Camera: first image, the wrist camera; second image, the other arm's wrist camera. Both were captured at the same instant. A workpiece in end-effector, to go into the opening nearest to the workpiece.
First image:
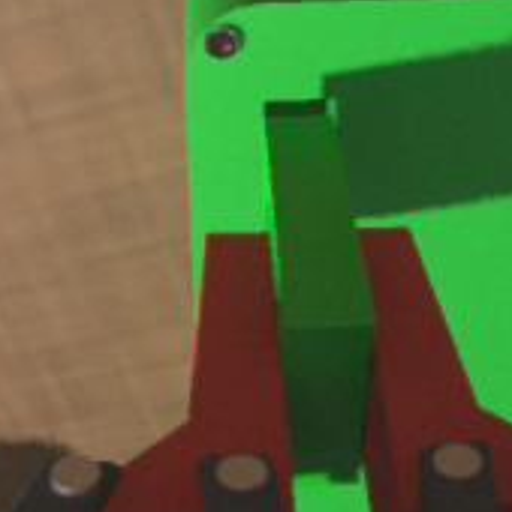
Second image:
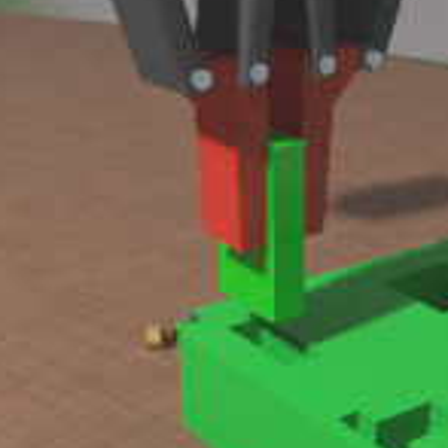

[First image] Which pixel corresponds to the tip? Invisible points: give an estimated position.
(295, 192)

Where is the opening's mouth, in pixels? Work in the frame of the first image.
(300, 177)

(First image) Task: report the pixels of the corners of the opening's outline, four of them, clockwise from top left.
(263, 101), (338, 98), (334, 247), (264, 250)

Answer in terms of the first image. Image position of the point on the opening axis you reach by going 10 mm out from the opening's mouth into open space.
(306, 213)

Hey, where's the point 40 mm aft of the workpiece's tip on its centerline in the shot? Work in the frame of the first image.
(319, 374)

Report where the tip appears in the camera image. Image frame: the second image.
(260, 304)

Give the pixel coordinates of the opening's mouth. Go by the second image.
(272, 340)

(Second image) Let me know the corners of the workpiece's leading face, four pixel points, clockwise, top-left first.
(222, 292), (248, 285), (301, 316), (274, 324)

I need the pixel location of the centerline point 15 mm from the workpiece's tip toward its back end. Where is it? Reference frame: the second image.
(260, 251)

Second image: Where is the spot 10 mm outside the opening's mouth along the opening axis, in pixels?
(273, 306)

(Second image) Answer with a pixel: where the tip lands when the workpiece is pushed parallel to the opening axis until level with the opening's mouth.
(260, 336)

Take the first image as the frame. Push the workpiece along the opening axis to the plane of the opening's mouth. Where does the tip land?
(290, 158)

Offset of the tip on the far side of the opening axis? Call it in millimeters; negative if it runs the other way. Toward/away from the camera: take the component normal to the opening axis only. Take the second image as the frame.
2.0

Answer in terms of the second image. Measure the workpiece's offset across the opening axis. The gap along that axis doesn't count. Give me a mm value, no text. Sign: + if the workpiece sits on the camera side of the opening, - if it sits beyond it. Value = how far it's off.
-2.0

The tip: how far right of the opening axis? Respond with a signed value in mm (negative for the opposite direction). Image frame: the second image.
-3.3

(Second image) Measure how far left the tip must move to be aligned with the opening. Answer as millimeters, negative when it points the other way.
-3.3

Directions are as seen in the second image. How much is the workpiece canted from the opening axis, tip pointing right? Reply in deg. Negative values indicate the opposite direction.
1

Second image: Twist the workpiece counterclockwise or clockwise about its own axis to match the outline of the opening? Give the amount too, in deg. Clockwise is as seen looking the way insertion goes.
counterclockwise, 1°

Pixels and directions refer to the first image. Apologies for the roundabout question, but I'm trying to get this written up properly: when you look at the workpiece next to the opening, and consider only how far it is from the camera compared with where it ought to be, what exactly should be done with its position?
Move it farther from the camera

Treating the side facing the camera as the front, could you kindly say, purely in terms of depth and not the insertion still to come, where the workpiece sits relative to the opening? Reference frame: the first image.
In front of it

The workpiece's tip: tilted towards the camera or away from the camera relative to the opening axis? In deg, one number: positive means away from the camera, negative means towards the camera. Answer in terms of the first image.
1
